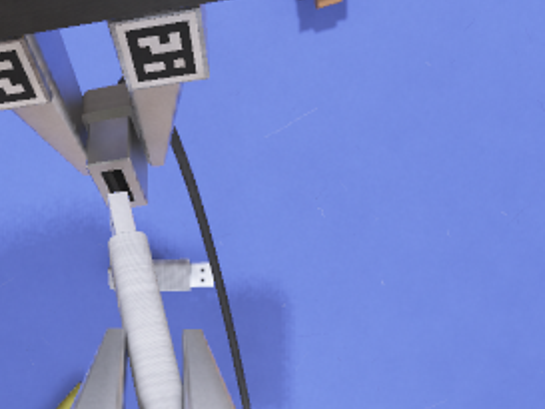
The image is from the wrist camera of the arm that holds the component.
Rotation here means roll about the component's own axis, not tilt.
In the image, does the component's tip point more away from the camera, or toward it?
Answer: Away
